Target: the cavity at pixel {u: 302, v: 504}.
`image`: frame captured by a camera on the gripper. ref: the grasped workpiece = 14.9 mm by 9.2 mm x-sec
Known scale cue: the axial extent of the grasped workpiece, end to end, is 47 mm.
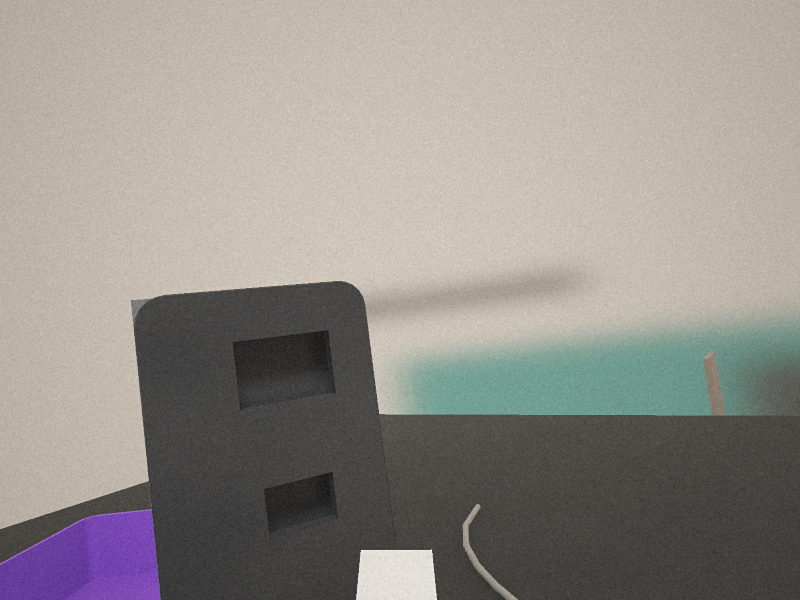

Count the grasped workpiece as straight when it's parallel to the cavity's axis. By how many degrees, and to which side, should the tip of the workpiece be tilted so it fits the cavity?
22° to the left

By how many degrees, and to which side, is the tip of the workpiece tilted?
22° to the right

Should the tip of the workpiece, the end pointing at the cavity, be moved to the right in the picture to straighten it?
No

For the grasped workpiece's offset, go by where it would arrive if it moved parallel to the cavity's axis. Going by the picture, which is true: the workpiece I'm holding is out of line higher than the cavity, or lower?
lower

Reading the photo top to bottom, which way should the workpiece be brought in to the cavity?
Toward the top

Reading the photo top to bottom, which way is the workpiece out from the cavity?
Toward the bottom

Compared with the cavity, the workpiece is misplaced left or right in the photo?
Right

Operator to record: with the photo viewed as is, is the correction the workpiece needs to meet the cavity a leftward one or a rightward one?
Leftward

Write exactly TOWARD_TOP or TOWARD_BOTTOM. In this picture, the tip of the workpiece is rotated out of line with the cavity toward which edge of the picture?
TOWARD_TOP

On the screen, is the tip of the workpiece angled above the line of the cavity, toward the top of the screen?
Yes

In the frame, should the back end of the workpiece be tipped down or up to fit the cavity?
up

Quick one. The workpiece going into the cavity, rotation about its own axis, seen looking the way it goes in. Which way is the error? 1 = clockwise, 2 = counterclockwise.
1
